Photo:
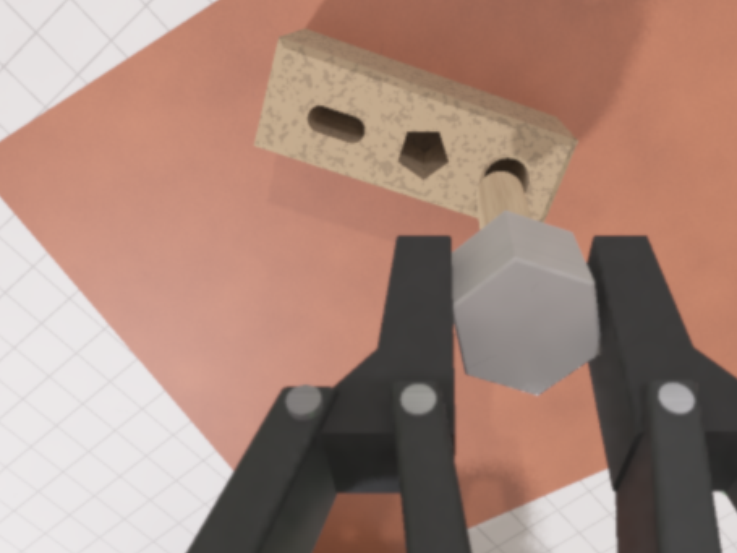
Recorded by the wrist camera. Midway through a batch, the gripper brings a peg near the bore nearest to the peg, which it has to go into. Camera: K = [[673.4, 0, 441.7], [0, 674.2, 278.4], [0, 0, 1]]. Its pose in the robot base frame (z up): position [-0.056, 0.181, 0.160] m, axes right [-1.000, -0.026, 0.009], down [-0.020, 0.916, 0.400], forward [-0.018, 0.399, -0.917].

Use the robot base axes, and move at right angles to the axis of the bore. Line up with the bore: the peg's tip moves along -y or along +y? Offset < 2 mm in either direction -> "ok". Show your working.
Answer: Move right ≈ 2.8 mm, along [-0.93, -0.36, 0.00]
Move farther from the camera ≈ 1.4 mm, along [-0.36, 0.93, 0.00]
y: 2.8 × -0.36 + 1.4 × 0.93 = 0.3 mm
So: ok
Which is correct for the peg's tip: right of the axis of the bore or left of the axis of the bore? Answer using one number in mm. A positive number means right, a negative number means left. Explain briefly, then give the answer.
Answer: Leading end at [499, 193], bore at [507, 181]
Gap along the axis ≈ 11.9 mm
Pushed straight in, it lands at [495, 180]
Its miss has a component of 10.5 px left
Scale that way ≈ 3.83 px/mm
Offset = 10.5 / 3.83 = 2.7 mm
So: -2.7
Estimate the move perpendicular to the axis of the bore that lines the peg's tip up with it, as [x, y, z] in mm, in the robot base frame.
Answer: [-3.1, 0.3, 0.0]
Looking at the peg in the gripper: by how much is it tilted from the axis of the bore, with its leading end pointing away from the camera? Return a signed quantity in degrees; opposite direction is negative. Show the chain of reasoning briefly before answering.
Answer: Leading end at [499, 193]
50 mm back along its center line: [517, 282]
If it were straight, that would be at [523, 272]
The difference has a component of 7.9 px farther from the camera
At about 5.07 px/mm, that's 7.9 / 5.07 = 1.6 mm
Its tail end leans asin(1.6 / 50) = 2° that way, so its leading end points closer to the camera
So: -2
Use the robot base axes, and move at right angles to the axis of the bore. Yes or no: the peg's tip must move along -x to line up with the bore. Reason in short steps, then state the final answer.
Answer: Move right ≈ 2.8 mm, along [-0.93, -0.36, 0.00]
Move farther from the camera ≈ 1.4 mm, along [-0.36, 0.93, 0.00]
x: 2.8 × -0.93 + 1.4 × -0.36 = -3.1 mm
So: yes
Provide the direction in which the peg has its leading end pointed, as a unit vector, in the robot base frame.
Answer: [-0.02, -0.04, -1.00]
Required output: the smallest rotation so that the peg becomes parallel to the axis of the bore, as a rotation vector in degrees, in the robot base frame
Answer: [2, -1, 0]
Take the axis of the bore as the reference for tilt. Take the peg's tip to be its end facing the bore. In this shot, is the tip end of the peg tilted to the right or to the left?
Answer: It's tilted to the right.
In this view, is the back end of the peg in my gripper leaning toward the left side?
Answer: Yes
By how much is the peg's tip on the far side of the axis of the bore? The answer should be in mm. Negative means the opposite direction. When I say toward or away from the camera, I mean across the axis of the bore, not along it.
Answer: -1.4
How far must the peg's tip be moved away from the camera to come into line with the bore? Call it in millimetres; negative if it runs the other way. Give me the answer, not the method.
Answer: +1.4
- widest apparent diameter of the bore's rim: 47 px
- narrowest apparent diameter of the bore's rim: 44 px
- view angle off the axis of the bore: 16°
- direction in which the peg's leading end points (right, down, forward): [0.01, -0.44, 0.90]
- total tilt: 3°
